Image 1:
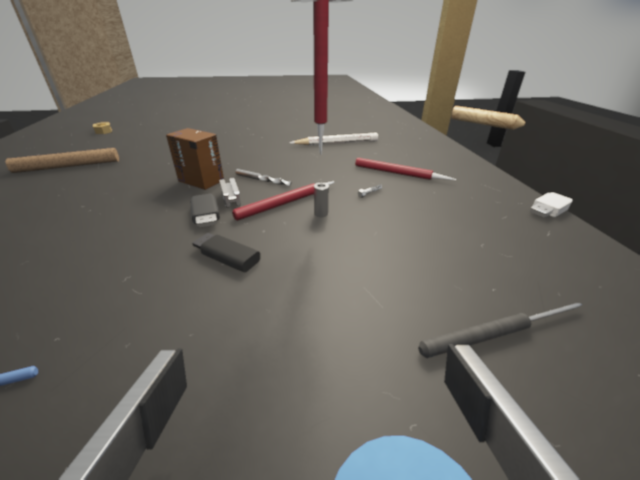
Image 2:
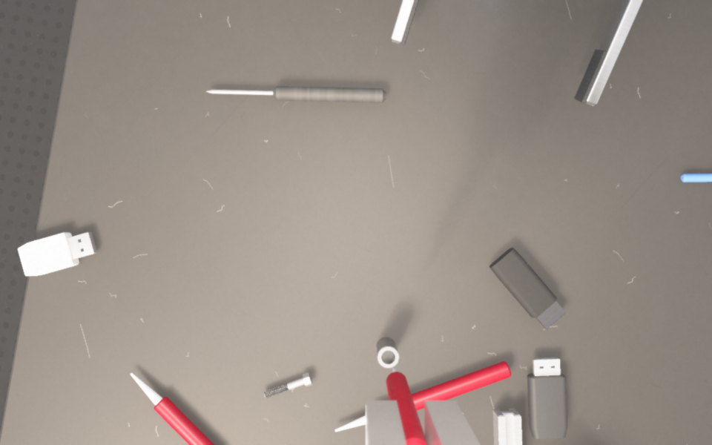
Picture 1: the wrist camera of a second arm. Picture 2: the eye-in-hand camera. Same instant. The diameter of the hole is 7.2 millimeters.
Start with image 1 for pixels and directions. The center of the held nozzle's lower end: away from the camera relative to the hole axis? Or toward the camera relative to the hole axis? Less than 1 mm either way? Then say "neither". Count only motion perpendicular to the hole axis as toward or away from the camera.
neither
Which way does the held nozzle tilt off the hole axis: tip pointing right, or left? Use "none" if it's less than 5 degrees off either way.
none
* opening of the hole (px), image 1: (321, 185)
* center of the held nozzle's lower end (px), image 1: (320, 154)
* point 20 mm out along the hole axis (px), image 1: (321, 160)
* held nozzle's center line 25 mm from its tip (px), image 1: (320, 118)
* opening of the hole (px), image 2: (388, 357)
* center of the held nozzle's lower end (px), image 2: (393, 368)
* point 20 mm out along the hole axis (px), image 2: (390, 367)
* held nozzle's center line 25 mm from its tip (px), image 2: (396, 383)
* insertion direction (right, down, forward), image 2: [0.00, 0.00, 1.00]
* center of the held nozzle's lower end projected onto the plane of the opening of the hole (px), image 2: (390, 356)
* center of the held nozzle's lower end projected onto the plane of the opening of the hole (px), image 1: (320, 186)
